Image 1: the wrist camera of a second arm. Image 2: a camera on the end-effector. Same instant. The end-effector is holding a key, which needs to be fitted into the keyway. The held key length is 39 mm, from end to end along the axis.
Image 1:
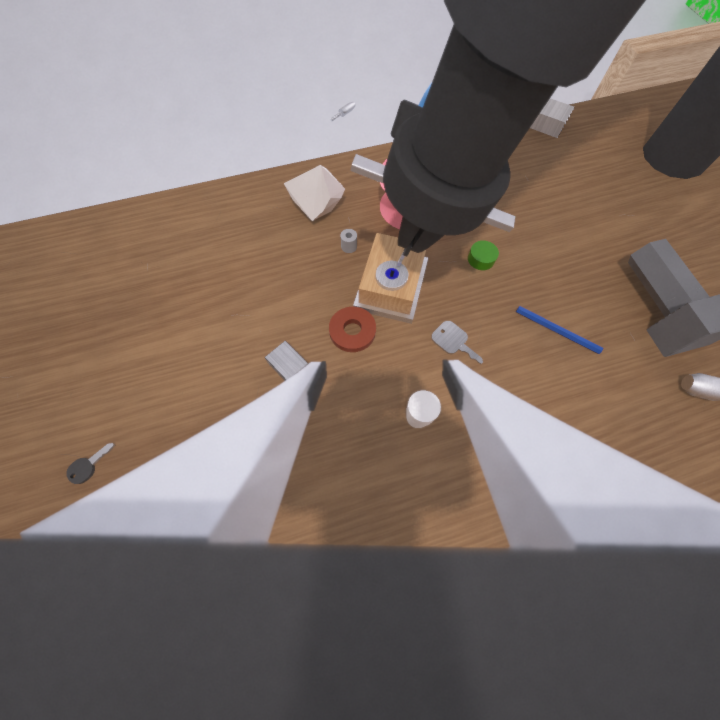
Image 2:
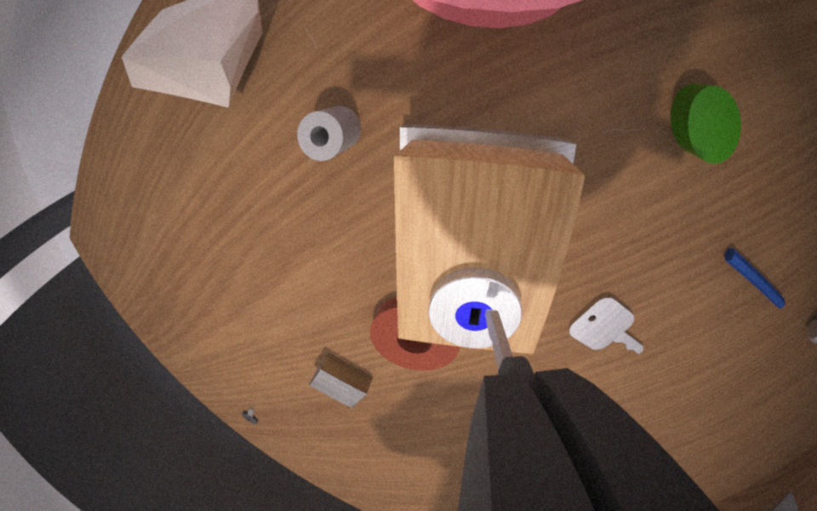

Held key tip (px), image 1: (398, 265)
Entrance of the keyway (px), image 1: (392, 273)
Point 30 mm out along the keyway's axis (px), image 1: (395, 251)
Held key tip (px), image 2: (489, 312)
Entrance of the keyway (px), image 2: (474, 316)
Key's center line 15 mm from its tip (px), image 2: (501, 352)
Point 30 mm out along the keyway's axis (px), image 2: (468, 400)
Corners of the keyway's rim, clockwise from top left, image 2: (471, 307), (481, 308), (478, 325), (468, 324)
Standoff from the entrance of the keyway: 0.49 cm
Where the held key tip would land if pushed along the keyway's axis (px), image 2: (489, 300)
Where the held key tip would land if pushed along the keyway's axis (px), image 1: (397, 268)
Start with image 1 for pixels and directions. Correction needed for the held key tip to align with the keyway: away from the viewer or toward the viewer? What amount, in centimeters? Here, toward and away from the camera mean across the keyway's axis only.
0.63 cm toward
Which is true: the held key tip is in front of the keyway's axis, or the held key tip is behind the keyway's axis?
Behind
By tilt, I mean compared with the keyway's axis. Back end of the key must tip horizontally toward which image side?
Left
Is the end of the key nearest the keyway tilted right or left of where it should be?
left
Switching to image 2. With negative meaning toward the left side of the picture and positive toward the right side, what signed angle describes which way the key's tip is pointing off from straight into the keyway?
-12°
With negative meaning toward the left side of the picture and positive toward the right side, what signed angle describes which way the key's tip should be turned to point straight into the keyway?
+12°
